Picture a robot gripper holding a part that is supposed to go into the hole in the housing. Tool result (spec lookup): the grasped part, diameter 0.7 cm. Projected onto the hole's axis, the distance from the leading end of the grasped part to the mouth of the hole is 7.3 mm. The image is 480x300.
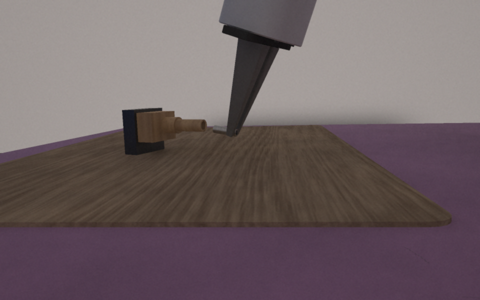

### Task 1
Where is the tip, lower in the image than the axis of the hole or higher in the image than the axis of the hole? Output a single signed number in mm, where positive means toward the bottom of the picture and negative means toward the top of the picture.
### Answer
+2.8
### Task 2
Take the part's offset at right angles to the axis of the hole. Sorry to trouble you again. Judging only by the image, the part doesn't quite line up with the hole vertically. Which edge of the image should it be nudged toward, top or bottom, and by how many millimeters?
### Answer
Top, 2.8 mm
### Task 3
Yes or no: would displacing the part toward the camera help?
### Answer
Yes
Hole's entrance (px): (203, 125)
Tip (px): (214, 128)
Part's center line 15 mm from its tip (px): (229, 131)
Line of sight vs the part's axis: 63°
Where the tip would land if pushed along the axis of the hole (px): (207, 128)
